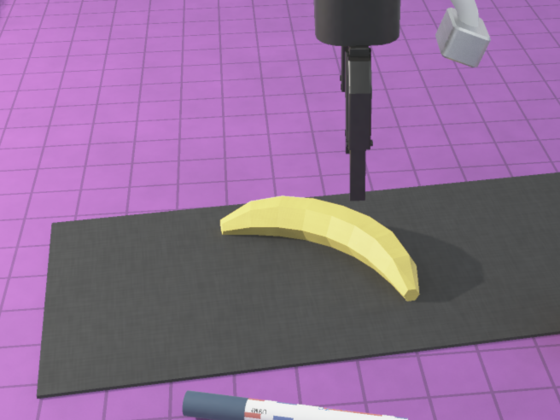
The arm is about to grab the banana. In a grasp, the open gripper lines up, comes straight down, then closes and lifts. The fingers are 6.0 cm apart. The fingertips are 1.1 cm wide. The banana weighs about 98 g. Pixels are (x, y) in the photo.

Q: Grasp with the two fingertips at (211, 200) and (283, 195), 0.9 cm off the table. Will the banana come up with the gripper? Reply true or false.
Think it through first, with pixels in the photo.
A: Way in: clear.
Between the pads: nothing. They close 1.6 cm to the side of it.
Answer: false
